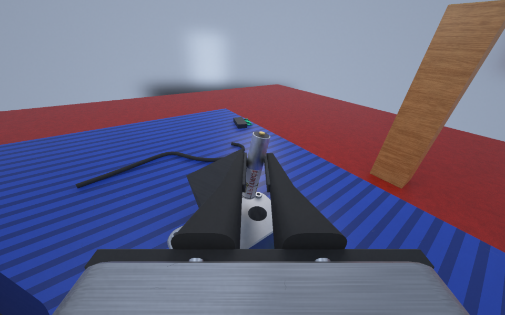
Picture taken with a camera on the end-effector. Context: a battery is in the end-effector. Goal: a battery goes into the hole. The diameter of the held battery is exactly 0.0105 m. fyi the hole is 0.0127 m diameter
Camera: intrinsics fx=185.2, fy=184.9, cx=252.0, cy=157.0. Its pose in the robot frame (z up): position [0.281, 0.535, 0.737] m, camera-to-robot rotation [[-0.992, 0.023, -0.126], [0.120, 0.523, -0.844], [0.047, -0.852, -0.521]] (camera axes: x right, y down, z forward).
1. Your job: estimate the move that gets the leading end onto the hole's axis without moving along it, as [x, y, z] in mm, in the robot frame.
[-5.9, 9.2, 0.0]

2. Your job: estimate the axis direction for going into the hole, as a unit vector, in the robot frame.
[0.00, 0.00, -1.00]

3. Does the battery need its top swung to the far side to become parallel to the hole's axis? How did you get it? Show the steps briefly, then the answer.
Leading end at x=247, y=194
30 mm back along its center line: x=256, y=155
If it were straight, that would be at x=249, y=157
The difference has a component of 2.3 px to the far side
At about 0.86 px/mm, that's 2.3 / 0.86 = 2.7 mm
Its top leans asin(2.7 / 30) = 5° that way, so its leading end points to the near side
So: No

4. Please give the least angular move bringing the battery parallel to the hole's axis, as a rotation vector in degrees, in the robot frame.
[-4, 9, 0]

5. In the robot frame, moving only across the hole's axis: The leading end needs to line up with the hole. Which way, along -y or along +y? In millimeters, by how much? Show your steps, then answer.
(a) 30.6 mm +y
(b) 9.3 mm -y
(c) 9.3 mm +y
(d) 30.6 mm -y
Move right ≈ 7.4 mm, along [-0.99, 0.17, 0.00]
Move to the far side ≈ -8.1 mm, along [-0.17, -0.99, 0.00]
y: 7.4 × 0.17 + -8.1 × -0.99 = 9.3 mm
So: c

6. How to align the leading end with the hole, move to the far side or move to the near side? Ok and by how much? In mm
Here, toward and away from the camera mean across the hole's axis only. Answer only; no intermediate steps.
Near side, 8.1 mm

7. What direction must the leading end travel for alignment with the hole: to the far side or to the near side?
Near side

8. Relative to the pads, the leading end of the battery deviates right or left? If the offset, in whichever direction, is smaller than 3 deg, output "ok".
Left

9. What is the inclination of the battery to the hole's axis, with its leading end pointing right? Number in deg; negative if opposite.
-8

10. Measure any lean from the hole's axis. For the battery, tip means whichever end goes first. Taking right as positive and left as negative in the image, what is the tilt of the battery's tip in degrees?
-8°

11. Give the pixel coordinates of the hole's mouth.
x=257, y=213

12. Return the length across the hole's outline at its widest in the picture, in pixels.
19 px

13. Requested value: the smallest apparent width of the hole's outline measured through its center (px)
15 px

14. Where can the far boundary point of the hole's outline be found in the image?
x=257, y=206

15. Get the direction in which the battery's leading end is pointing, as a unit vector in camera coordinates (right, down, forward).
[-0.19, 0.88, 0.44]

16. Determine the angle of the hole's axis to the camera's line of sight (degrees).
42 deg

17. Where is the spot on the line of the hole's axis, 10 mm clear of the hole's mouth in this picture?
x=258, y=202

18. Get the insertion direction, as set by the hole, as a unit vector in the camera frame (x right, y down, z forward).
[-0.05, 0.85, 0.52]

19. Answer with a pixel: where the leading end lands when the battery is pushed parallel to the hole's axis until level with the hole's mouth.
x=247, y=203
